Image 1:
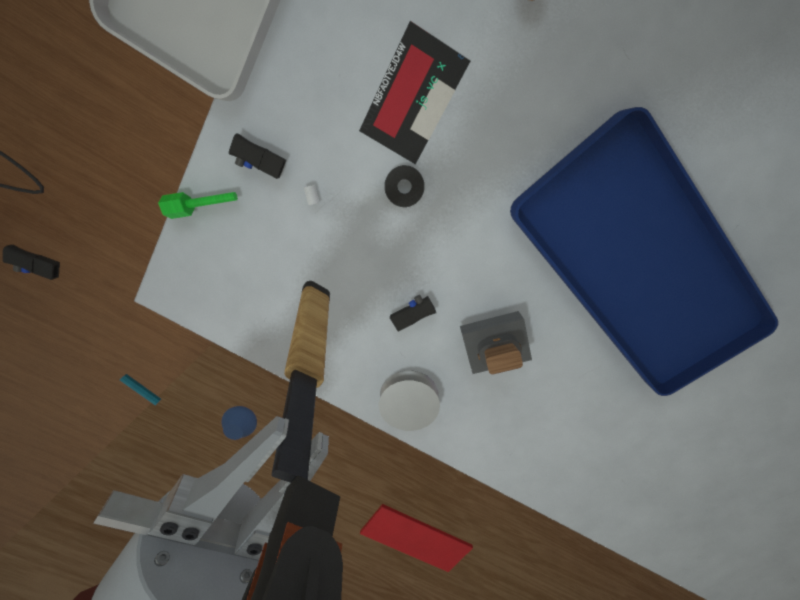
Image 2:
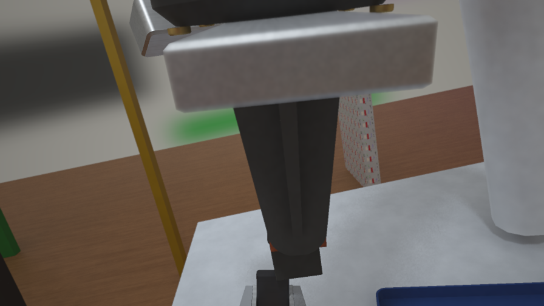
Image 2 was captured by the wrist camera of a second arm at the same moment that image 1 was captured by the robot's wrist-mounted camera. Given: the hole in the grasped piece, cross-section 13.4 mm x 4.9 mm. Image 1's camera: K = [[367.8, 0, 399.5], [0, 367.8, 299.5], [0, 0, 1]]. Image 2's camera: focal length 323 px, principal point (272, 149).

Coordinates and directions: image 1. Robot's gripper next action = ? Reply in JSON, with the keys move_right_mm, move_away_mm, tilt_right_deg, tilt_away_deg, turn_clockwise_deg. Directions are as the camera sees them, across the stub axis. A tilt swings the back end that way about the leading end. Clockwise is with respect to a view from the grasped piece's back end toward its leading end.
{"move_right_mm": -8.4, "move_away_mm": -4.7, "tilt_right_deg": 10, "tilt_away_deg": -1, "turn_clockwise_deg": 0}

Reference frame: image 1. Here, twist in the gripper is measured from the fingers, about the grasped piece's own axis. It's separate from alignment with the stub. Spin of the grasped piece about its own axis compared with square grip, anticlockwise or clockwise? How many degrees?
0°

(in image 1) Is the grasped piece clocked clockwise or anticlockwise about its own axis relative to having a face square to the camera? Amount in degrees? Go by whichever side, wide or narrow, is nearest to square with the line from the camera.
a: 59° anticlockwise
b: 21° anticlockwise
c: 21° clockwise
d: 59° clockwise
c
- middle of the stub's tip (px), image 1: (289, 478)
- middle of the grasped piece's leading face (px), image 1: (313, 491)
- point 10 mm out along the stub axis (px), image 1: (285, 506)
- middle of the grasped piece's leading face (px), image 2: (298, 270)
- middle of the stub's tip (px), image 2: (272, 273)
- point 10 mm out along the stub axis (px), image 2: (272, 249)
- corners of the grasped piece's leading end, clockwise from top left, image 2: (275, 265), (319, 259), (322, 275), (276, 281)
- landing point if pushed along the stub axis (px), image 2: (298, 273)
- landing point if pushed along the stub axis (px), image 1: (314, 487)
